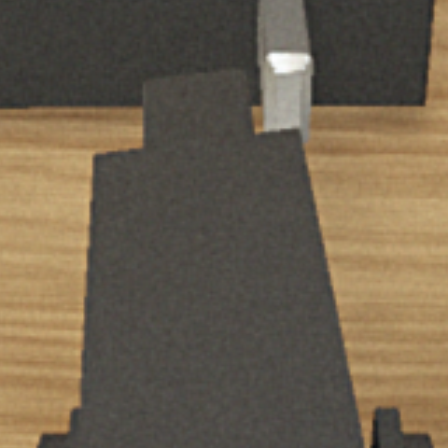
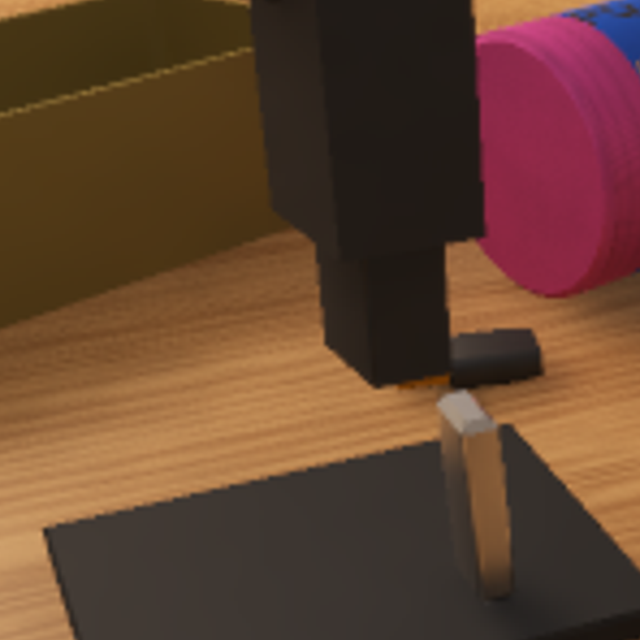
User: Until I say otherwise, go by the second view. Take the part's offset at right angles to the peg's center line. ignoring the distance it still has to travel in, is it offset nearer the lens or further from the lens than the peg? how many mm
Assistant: nearer the lens, 2.3 mm
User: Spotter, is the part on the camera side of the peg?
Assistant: Yes
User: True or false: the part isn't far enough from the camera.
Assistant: True
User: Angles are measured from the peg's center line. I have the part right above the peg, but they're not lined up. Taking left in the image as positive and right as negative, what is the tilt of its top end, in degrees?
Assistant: -2.8°
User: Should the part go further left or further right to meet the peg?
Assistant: right
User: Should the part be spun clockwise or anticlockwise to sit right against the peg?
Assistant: clockwise
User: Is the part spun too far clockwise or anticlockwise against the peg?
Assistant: anticlockwise
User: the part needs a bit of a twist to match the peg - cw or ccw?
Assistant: cw
